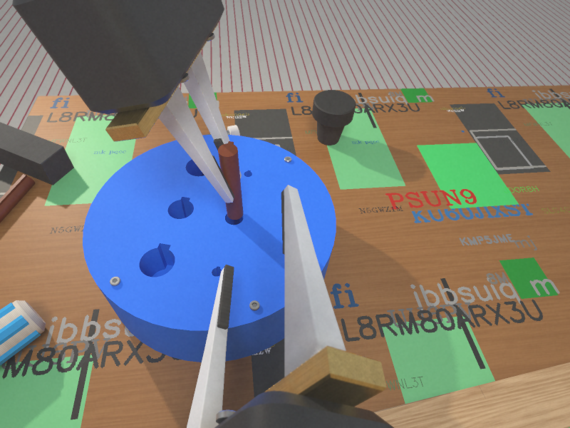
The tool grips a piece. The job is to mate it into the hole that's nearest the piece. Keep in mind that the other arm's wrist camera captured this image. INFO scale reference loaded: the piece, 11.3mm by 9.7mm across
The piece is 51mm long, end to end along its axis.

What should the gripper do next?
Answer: Shift the piece 0.8 mm left and 0.9 mm toward the camera. Then push it straight in.
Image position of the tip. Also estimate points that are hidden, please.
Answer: (235, 213)
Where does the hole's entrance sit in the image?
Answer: (234, 217)
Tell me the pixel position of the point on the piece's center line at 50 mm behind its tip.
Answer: (228, 151)
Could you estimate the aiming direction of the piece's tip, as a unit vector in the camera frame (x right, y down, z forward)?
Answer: [-0.03, 0.61, 0.79]
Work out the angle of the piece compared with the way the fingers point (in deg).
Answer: 18 degrees
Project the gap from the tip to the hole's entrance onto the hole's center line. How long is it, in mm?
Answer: 3.0 mm
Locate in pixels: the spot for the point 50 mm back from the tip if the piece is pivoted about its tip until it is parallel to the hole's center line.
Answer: (230, 149)
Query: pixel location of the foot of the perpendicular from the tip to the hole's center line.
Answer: (233, 214)
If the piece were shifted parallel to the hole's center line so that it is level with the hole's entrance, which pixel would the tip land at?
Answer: (235, 216)
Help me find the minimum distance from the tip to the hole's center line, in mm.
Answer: 1.2 mm
